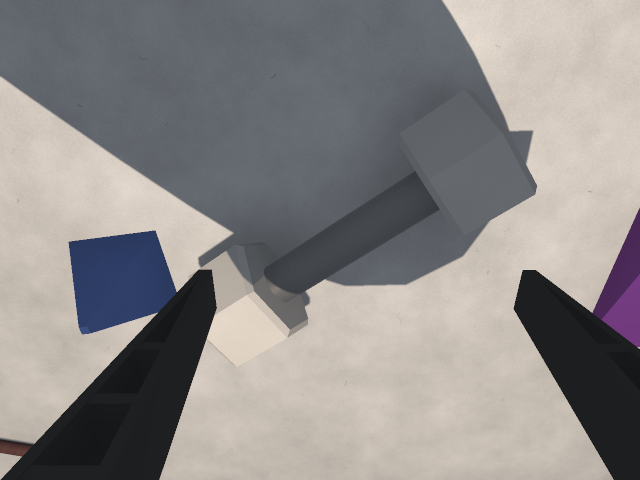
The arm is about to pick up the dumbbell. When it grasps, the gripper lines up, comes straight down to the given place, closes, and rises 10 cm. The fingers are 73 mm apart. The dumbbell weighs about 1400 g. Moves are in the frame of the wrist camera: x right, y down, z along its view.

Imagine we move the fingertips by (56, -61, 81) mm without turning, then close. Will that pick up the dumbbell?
No

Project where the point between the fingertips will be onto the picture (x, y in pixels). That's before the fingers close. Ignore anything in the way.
(478, 124)

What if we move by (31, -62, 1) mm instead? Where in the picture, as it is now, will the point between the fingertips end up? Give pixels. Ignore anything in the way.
(494, 32)

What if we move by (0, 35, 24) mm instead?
(357, 397)

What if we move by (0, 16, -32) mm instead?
(385, 404)

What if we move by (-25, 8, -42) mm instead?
(221, 378)

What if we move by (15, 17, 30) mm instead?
(402, 332)

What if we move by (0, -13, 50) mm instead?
(351, 238)

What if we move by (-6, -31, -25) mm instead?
(349, 135)

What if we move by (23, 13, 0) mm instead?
(463, 343)
